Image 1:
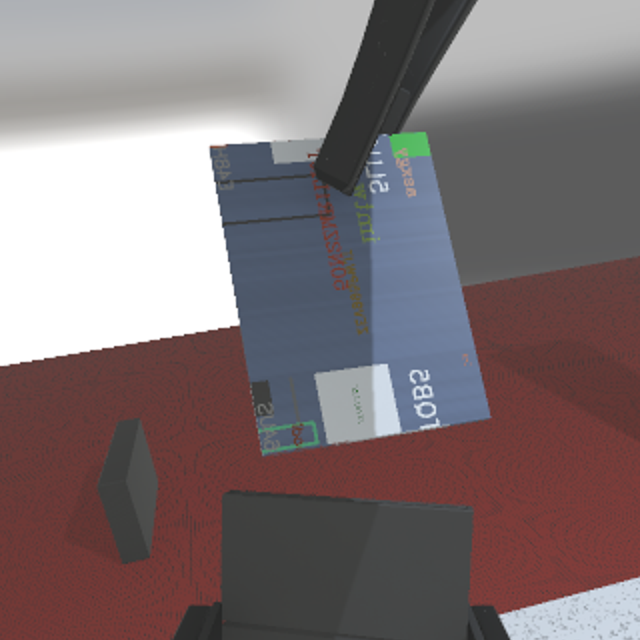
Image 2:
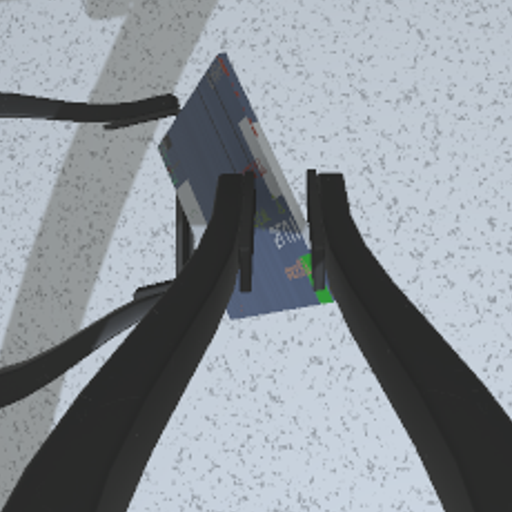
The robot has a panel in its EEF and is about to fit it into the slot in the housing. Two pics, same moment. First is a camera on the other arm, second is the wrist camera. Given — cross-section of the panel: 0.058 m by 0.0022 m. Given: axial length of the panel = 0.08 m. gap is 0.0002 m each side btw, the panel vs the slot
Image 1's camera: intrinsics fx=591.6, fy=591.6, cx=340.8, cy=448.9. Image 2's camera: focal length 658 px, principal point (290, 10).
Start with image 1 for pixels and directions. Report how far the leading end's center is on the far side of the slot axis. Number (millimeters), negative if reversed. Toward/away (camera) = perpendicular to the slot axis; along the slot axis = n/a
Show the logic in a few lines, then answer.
Leading end at (380, 437), slot at (345, 499)
Gap along the axis ≈ 15.5 mm
Pushed straight in, it lands at (378, 499)
Its miss has a component of 1.0 px away from the camera
Scale that way ≈ 0.76 px/mm
Offset = 1.0 / 0.76 = 1.3 mm
Answer: +1.3

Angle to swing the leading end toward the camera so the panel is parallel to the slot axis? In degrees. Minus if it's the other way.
-13

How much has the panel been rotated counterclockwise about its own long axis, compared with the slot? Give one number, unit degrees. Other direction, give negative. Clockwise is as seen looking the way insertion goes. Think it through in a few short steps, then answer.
Across its leading end, its midline runs from (264, 456) to (488, 419)
Matched to the slot, that would run from (270, 461) to (498, 411)
So it's rolled about 22° counterclockwise
Answer: +22

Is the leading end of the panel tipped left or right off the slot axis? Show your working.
Leading end at (380, 437)
50 mm back along its center line: (342, 247)
If it were straight, that would be at (388, 226)
The difference has a component of 45.9 px left
At about 4.06 px/mm, that's 45.9 / 4.06 = 11.3 mm
Its tail end leans asin(11.3 / 50) = 13° that way, so its leading end points right
Answer: Right

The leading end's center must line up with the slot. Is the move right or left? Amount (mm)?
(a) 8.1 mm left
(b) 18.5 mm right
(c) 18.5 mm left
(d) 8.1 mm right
a

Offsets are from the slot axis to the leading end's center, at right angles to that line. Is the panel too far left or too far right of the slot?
right

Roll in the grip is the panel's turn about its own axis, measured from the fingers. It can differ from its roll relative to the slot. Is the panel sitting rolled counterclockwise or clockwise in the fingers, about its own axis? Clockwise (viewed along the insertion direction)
Counterclockwise

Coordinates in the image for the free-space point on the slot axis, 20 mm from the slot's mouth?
(347, 418)

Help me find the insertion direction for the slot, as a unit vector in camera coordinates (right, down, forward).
[-0.03, 0.99, 0.10]

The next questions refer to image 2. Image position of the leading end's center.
(195, 229)

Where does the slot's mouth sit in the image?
(185, 200)

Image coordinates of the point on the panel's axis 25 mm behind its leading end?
(214, 215)

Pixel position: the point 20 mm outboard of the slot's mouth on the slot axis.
(187, 205)

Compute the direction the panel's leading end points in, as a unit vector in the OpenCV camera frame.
[-0.34, 0.44, 0.83]

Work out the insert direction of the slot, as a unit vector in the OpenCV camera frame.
[-0.18, 0.20, 0.96]

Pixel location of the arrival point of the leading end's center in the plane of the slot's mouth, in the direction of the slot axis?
(193, 223)
